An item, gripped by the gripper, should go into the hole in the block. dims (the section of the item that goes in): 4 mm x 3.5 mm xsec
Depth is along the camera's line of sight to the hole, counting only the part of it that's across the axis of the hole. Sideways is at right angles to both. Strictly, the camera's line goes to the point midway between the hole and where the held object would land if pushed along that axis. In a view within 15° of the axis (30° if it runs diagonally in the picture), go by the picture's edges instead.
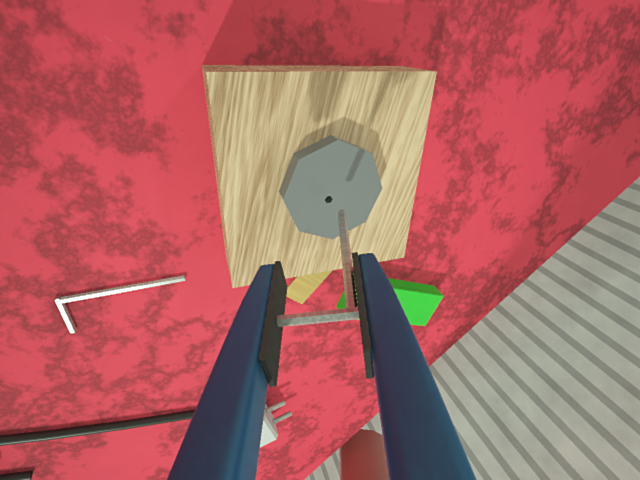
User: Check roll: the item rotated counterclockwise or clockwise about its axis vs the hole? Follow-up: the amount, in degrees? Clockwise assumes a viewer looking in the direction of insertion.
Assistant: Unclear from this view: probably between 8° clockwise and 29° counterclockwise. A closer look or another angle would help.
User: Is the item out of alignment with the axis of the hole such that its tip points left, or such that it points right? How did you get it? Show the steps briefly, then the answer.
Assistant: Tip at [341, 212]
50 mm back along its center line: [348, 273]
If it were straight, that would be at [390, 267]
The difference has a component of 35.6 px left
At about 2.61 px/mm, that's 35.6 / 2.61 = 13.6 mm
Its rear end leans asin(13.6 / 50) = 16° that way, so its tip points right
Final answer: Right
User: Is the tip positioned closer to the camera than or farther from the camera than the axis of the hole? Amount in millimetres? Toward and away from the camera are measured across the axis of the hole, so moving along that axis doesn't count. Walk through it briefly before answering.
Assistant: Tip at [341, 212], hole at [328, 199]
Gap along the axis ≈ 14.4 mm
Pushed straight in, it lands at [331, 201]
Its miss has a component of 3.2 px farther from the camera
Scale that way ≈ 1.6 px/mm
Offset = 3.2 / 1.6 = 2.0 mm
Final answer: 2.0 mm farther
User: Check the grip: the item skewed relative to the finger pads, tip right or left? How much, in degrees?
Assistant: 0°
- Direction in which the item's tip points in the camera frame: [0.00, -0.53, 0.85]
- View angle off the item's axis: 28°
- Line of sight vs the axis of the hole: 31°
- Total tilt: 19°
